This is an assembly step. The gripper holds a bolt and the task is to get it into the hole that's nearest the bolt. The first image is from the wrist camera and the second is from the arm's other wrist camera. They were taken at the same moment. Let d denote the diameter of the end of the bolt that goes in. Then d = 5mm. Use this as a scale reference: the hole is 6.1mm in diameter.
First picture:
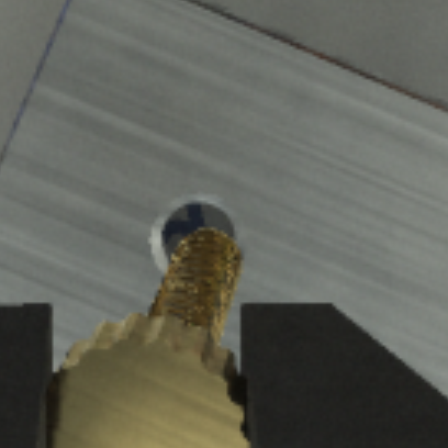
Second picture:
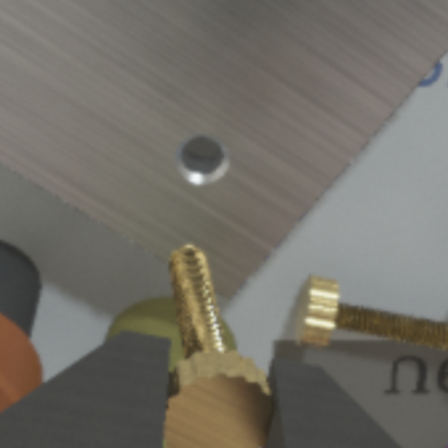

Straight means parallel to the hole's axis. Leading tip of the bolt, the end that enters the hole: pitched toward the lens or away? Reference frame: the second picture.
Away
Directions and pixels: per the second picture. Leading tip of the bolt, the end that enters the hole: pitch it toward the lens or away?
Toward the lens
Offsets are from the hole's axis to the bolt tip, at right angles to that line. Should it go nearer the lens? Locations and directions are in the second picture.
Yes
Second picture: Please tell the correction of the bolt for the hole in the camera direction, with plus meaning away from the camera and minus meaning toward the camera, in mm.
-3 mm
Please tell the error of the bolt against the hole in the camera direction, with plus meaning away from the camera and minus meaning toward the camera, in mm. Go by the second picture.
+3 mm
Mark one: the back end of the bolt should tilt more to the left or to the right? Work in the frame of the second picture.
left
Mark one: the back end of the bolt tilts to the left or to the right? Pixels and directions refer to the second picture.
right
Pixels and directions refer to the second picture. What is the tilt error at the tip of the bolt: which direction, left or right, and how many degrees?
Left, 8.6°
